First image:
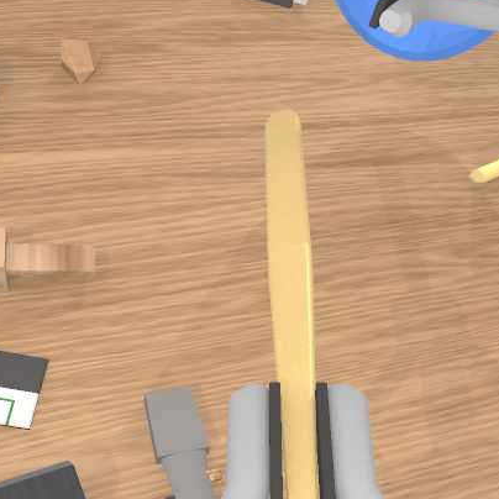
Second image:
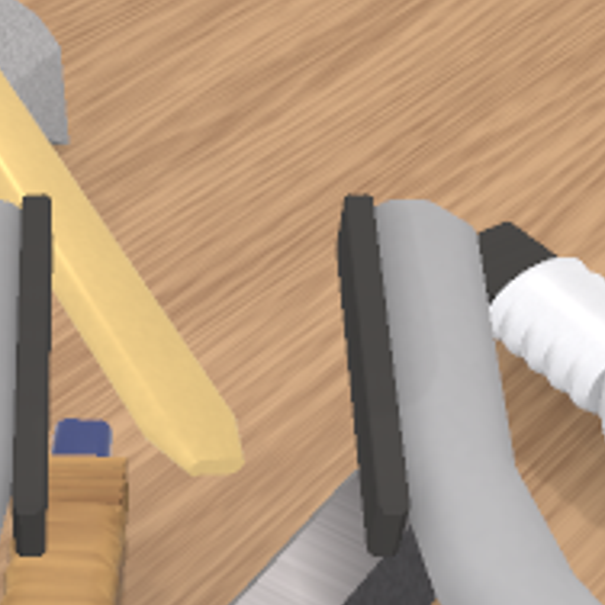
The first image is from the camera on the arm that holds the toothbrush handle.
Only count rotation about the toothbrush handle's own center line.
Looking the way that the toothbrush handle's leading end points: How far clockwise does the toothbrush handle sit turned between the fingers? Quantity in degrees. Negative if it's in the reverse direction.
-13.1

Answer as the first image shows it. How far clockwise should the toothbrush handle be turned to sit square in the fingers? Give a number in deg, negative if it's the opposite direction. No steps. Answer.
13.1
